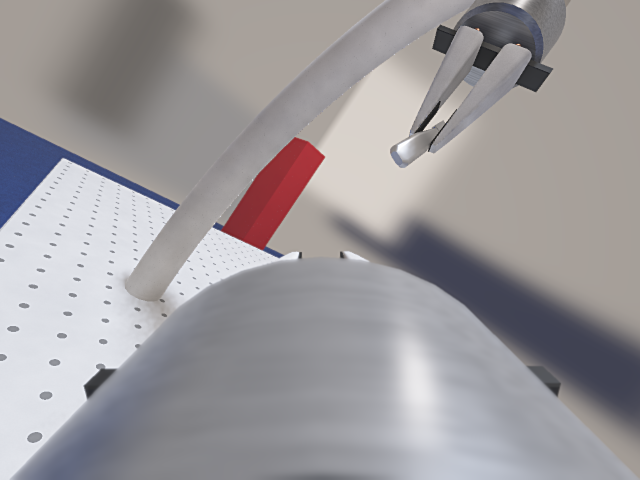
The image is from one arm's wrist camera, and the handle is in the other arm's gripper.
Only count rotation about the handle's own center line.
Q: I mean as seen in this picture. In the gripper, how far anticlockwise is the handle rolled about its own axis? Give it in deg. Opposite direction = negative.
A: -28.9

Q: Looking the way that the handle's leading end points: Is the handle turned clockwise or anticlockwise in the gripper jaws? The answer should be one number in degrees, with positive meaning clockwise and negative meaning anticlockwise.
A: -28.9
